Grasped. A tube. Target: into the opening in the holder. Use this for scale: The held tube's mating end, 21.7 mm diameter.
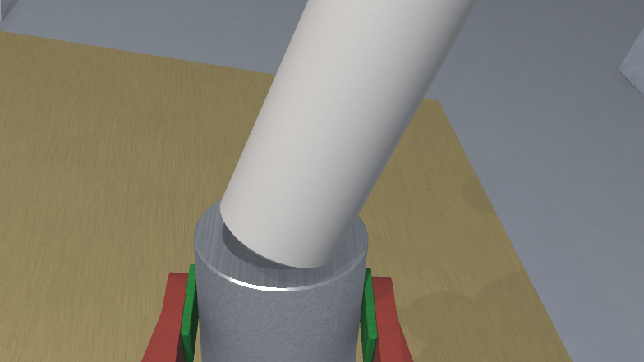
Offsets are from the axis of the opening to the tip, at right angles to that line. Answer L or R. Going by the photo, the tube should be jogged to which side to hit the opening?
R

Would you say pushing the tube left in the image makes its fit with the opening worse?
Yes

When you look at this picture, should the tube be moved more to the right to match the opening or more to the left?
right

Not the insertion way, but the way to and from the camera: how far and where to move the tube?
8.7 mm farther from the camera

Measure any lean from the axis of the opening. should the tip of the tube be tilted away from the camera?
yes

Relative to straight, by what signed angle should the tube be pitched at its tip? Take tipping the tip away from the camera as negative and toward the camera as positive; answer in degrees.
-2°

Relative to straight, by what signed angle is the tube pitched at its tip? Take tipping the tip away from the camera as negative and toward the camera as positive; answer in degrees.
+2°

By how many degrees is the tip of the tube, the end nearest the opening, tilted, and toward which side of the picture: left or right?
21° to the left

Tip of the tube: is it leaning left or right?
Left.

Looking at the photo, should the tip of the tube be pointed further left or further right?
It should be pointed further right.
